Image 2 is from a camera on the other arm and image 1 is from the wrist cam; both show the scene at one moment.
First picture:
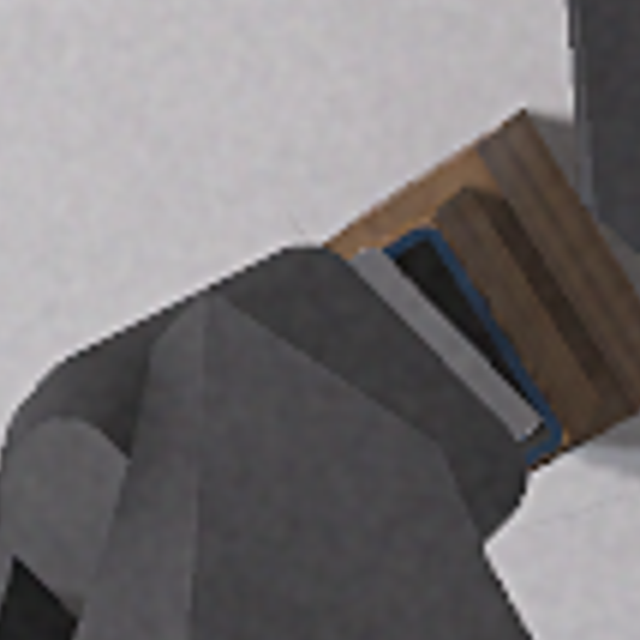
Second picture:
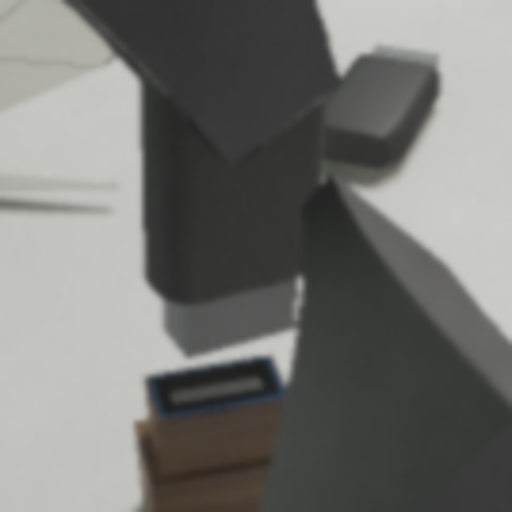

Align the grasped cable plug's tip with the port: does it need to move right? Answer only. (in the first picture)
No
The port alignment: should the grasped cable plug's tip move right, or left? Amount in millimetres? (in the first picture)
Left, 1.3 mm
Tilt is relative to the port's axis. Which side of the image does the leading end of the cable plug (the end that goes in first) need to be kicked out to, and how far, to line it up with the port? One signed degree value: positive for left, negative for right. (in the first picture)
4°
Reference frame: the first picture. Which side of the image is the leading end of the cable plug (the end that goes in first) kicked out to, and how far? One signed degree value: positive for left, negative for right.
-4°
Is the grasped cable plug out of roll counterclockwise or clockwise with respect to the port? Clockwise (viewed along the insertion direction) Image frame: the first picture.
Counterclockwise
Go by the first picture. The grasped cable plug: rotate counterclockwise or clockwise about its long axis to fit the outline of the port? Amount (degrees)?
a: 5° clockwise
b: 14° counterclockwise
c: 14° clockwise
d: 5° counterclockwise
c
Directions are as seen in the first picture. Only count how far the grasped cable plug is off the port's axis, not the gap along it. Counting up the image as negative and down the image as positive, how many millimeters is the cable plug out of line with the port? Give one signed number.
-2.9 mm
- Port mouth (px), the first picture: (443, 364)
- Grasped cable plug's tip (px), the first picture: (422, 369)
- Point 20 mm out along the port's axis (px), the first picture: (370, 442)
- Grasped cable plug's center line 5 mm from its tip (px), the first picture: (398, 386)
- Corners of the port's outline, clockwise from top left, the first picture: (334, 294), (427, 235), (553, 436), (458, 490)
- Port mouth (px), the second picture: (216, 386)
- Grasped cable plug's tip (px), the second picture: (229, 330)
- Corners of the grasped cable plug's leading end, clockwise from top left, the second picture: (162, 331), (268, 302), (295, 331), (186, 361)
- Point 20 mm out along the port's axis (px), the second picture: (210, 271)
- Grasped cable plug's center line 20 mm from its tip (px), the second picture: (232, 201)
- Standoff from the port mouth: 11.6 mm
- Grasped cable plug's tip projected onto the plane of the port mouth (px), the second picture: (231, 395)
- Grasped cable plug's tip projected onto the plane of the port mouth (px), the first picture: (461, 327)
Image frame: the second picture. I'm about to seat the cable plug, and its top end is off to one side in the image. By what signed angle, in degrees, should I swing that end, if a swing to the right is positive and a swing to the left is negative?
-3°
